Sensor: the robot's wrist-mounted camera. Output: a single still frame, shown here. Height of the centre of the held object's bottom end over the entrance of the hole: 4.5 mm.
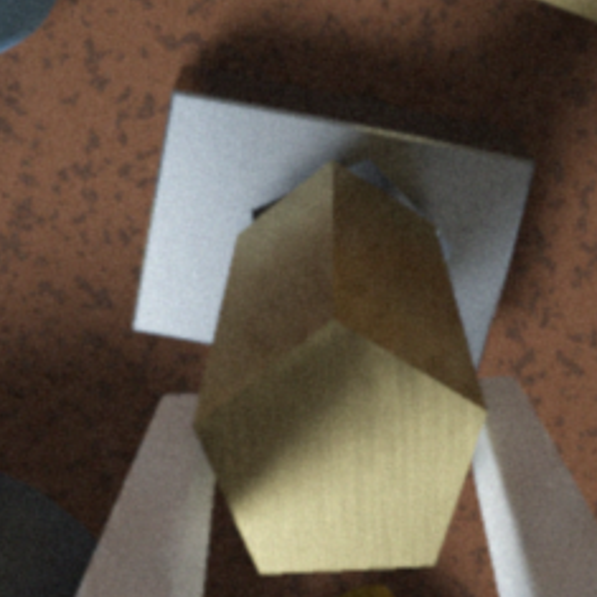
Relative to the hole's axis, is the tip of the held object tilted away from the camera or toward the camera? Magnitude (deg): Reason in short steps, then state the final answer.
Tip at (337, 260)
50 mm back along its center line: (340, 370)
If it were straight, that would be at (346, 386)
The difference has a component of 15.8 px toward the camera
At about 6.59 px/mm, that's 15.8 / 6.59 = 2.4 mm
Its tail end leans asin(2.4 / 50) = 3° that way, so its tip points away from the camera
=> 3 degrees away
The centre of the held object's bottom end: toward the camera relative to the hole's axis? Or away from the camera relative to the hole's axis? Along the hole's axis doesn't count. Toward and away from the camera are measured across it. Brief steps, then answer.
Tip at (337, 260), hole at (346, 260)
Gap along the axis ≈ 4.5 mm
Pushed straight in, it lands at (337, 251)
Its miss has a component of 9.6 px toward the camera
Scale that way ≈ 5.33 px/mm
Offset = 9.6 / 5.33 = 1.8 mm
=> toward
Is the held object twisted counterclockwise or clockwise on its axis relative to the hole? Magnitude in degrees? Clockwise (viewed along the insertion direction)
15 degrees counterclockwise
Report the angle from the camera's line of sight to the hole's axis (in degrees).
20
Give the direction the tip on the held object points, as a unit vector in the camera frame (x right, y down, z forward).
[0.03, -0.33, 0.94]
